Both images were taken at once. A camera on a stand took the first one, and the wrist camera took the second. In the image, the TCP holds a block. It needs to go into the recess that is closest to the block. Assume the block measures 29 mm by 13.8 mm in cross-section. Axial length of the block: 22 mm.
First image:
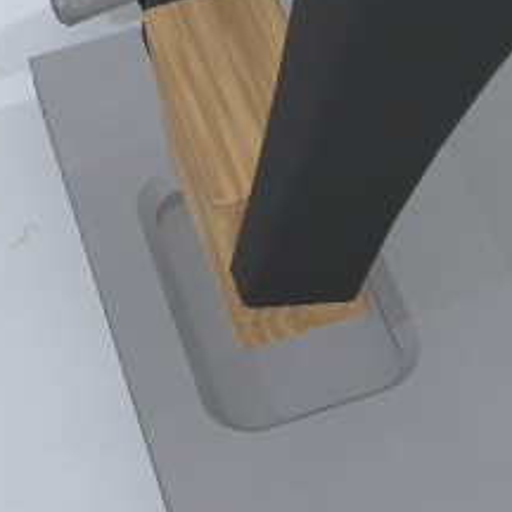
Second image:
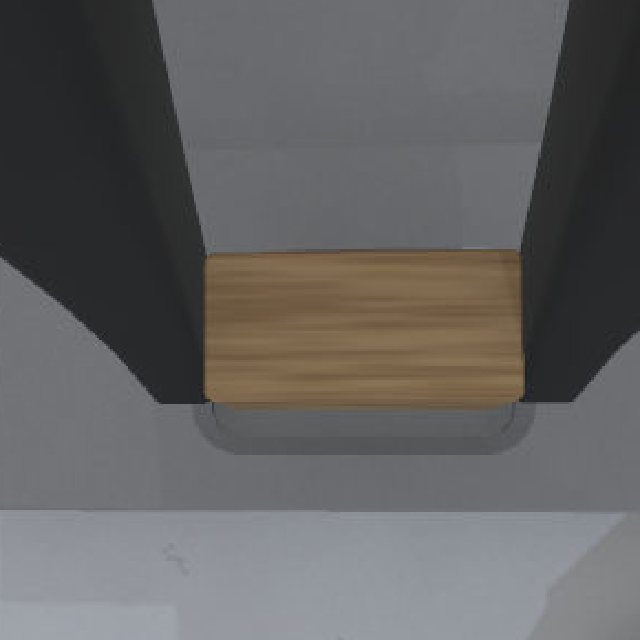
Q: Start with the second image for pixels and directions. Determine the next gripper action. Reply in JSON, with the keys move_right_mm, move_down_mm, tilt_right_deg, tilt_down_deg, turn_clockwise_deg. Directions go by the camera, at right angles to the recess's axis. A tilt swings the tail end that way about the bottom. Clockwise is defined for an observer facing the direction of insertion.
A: {"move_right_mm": -0.1, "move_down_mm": -0.1, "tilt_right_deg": 0, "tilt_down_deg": 0, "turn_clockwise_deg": 0}
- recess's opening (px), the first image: [273, 272]
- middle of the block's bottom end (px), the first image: [265, 230]
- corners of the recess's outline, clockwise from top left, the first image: [146, 186], [310, 137], [411, 365], [230, 424]
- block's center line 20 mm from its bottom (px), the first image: [244, 95]
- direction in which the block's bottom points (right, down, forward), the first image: [0.08, 0.78, 0.63]
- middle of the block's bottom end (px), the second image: [362, 346]
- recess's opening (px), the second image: [361, 351]
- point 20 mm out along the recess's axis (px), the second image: [361, 333]
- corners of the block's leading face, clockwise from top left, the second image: [228, 284], [497, 281], [499, 410], [228, 410]
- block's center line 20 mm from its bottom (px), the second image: [362, 327]
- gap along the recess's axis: 0.007 m
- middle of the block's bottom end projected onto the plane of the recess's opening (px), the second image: [362, 351]
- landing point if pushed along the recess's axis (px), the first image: [272, 272]

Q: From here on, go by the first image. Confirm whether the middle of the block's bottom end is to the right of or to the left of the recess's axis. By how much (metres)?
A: 0.000 m
